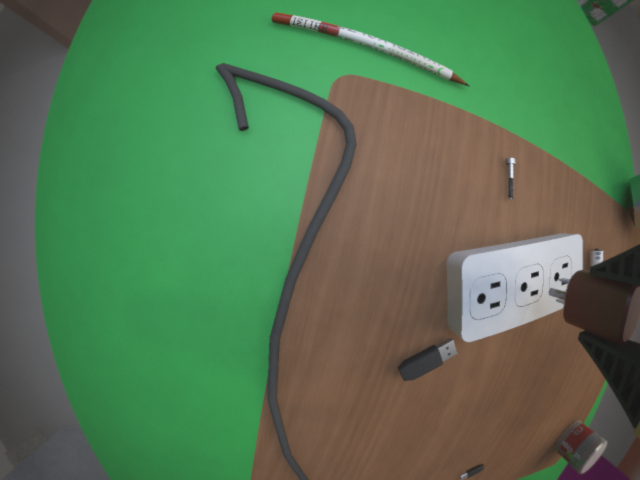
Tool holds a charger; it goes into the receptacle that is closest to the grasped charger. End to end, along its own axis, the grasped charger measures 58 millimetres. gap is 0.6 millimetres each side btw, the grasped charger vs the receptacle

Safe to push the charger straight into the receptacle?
Not yet. Swing the charger's tail end 2 degrees closer to the camera, pivoting on its tip. Twist it 7 degrees counterclockwise, as seen from its tail end. Move the charger 1 mm down in the image and 3 mm closer to the camera. Then guide it straight in.

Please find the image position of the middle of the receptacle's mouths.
(529, 285)

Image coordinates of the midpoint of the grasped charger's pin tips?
(555, 290)

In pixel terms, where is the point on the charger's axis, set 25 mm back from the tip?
(586, 299)

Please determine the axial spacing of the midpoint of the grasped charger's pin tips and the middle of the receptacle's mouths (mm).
21

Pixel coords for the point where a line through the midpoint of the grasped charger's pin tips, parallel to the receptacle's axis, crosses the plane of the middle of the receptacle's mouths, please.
(533, 284)

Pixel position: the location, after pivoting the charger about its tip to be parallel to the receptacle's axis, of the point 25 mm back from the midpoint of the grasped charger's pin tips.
(585, 299)
